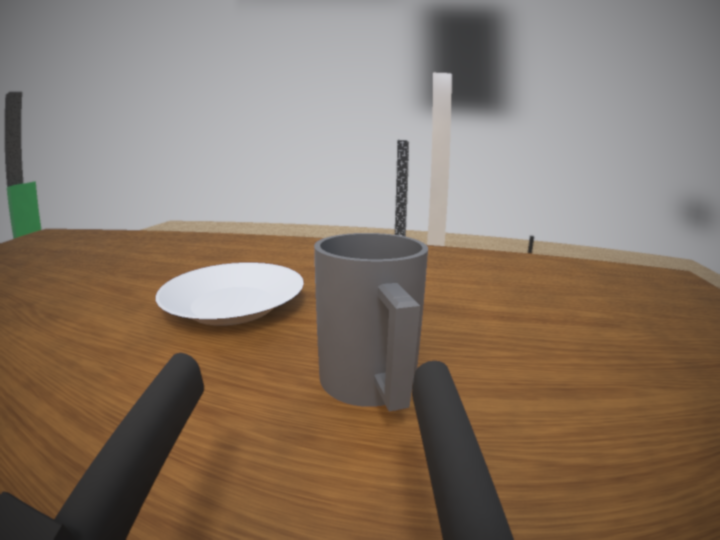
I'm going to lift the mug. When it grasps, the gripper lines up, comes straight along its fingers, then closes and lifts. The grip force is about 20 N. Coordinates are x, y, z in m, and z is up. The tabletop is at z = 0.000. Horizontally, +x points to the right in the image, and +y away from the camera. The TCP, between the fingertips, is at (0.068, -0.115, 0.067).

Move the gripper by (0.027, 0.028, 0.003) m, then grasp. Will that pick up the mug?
No.

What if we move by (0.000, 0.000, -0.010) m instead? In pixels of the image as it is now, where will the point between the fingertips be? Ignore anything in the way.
(305, 402)

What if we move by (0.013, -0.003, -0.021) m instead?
(337, 428)

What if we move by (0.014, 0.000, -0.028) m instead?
(340, 435)

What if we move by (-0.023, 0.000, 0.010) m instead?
(242, 357)

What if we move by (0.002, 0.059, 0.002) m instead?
(322, 312)

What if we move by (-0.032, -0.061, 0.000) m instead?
(160, 500)
